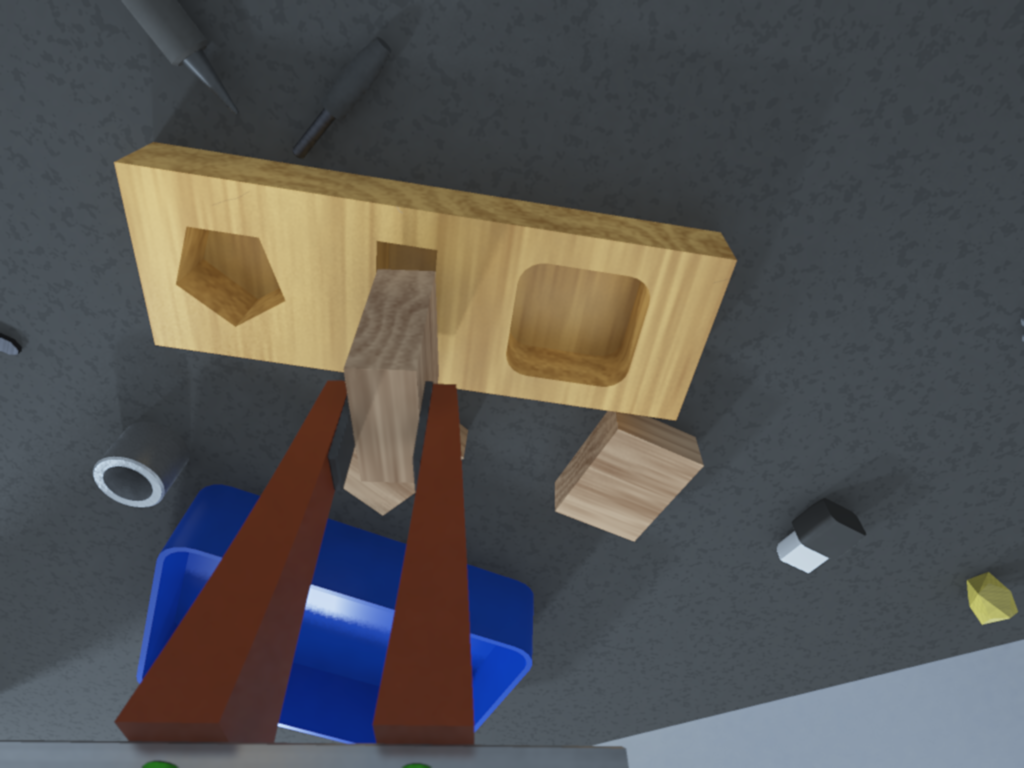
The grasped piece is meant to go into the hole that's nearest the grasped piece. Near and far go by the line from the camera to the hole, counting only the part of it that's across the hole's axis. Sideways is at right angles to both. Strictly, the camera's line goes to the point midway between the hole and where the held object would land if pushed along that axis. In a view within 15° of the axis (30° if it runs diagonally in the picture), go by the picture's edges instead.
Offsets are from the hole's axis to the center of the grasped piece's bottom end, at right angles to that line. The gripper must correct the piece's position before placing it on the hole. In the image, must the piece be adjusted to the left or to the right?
To the left
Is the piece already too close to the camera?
No
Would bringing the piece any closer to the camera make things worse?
No
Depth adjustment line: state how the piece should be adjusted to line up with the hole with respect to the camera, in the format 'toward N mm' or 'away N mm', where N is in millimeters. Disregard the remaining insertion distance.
toward 2.4 mm
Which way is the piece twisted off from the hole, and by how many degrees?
Counterclockwise, 6°
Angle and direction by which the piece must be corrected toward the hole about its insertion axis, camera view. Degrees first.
6° clockwise
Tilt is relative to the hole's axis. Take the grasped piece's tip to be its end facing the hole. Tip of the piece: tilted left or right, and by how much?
Left by 4°
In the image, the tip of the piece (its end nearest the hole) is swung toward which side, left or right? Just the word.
left
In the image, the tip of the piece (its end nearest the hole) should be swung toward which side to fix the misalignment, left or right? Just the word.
right
